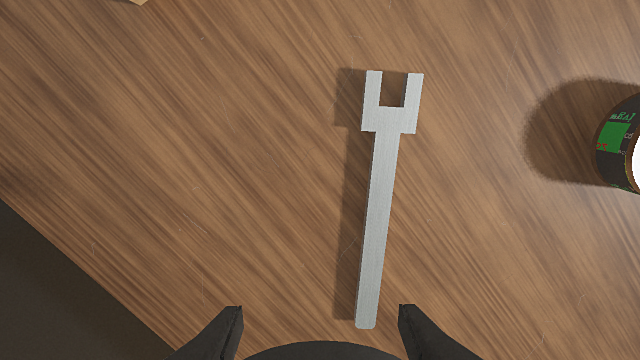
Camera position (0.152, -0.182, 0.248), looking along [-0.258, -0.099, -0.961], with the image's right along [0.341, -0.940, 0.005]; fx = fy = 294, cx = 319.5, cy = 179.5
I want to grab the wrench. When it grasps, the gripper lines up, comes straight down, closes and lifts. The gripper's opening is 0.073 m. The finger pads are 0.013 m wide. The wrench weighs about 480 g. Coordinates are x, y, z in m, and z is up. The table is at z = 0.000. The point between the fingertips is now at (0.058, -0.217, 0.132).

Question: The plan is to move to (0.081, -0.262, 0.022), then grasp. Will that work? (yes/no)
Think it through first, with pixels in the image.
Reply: Open fingertips: (336, 213) and (425, 212)
Their height above the table: 0.022 m
Way in: clear.
Between the pads: nothing. They close 0.011 m short of it.
Answer: no

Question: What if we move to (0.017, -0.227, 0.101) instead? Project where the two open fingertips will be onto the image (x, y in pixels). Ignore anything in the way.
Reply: (252, 337) and (372, 335)

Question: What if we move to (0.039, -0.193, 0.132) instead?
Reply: (183, 333) and (335, 332)
